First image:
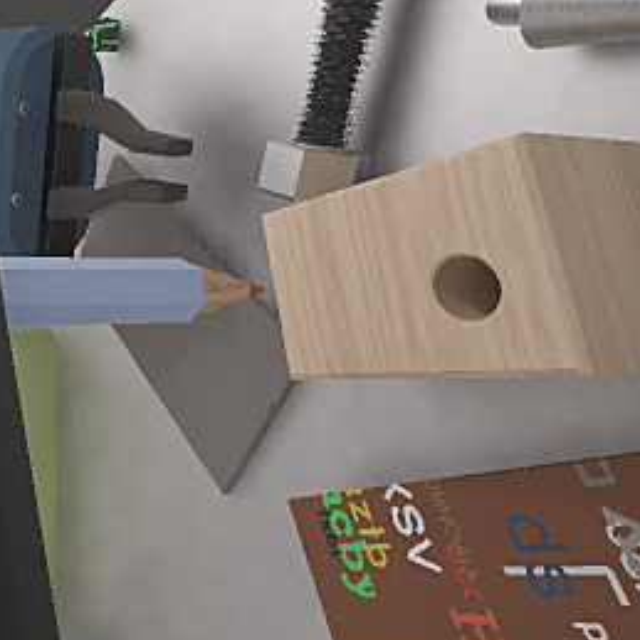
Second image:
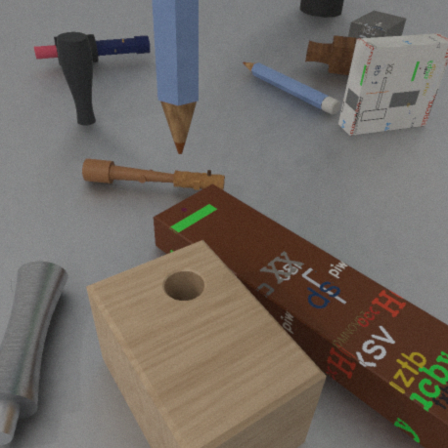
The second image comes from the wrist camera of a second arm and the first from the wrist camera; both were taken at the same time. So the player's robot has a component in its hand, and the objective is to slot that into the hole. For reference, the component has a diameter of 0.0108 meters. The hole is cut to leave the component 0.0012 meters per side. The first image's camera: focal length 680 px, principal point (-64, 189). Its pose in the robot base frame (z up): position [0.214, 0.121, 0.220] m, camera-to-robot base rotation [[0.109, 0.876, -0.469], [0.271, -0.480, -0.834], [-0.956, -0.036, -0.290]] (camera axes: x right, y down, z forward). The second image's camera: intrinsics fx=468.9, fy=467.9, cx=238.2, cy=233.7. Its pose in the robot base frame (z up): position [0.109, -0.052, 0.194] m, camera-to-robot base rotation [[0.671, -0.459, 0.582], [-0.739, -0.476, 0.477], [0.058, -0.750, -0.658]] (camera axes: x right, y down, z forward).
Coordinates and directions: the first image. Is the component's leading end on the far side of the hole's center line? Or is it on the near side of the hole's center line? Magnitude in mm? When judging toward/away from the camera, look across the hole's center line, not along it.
1 mm to the near side

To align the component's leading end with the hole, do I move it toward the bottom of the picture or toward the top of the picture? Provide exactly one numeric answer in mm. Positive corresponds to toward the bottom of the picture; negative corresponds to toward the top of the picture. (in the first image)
0

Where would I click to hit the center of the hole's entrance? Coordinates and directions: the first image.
(463, 288)

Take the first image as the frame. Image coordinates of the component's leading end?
(261, 289)

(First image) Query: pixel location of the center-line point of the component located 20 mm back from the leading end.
(164, 290)

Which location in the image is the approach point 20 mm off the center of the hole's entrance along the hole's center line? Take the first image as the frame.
(386, 288)

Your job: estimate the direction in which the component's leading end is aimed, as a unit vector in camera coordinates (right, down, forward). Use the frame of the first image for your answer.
[0.96, 0.04, 0.29]

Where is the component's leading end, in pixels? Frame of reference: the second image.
(180, 153)

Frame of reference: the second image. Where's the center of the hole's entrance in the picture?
(184, 284)

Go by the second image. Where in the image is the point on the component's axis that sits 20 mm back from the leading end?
(178, 78)

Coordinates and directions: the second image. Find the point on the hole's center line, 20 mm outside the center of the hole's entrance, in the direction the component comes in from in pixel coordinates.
(183, 238)

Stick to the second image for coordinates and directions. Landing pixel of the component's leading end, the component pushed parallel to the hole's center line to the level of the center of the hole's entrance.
(183, 283)

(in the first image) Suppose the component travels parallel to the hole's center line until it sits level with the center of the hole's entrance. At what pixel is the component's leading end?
(465, 287)
